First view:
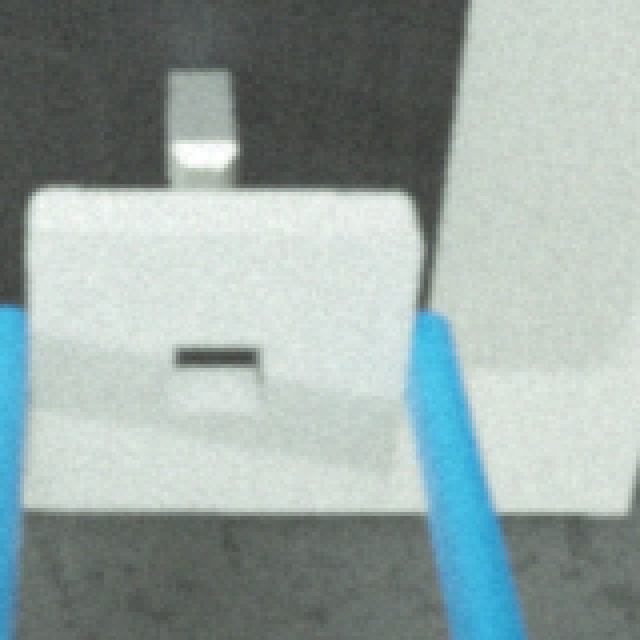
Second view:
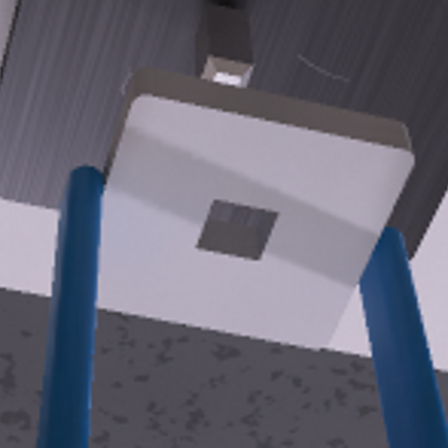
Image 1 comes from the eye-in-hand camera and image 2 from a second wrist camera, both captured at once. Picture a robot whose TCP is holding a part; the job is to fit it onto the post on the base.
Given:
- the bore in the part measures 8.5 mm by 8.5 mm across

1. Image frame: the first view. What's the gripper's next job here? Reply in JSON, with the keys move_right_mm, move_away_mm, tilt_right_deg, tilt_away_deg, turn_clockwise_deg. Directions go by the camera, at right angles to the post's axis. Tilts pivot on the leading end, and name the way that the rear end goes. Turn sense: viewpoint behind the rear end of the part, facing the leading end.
{"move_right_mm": 0.1, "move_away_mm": -0.1, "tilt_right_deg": 0, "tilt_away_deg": 0, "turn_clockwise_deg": 0}
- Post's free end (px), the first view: [204, 178]
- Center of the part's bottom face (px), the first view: [214, 334]
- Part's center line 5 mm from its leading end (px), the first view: [217, 370]
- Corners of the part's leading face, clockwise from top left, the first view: [31, 188], [413, 191], [379, 465], [35, 463]
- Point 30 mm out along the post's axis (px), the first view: [217, 370]
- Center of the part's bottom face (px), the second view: [234, 198]
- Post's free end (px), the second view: [225, 84]
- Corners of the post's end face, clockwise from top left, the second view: [216, 72], [241, 77], [234, 97], [209, 92]
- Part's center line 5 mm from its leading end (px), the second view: [236, 224]
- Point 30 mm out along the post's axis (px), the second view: [235, 225]
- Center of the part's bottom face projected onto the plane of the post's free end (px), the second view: [226, 84]
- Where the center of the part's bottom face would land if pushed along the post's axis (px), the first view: [203, 179]
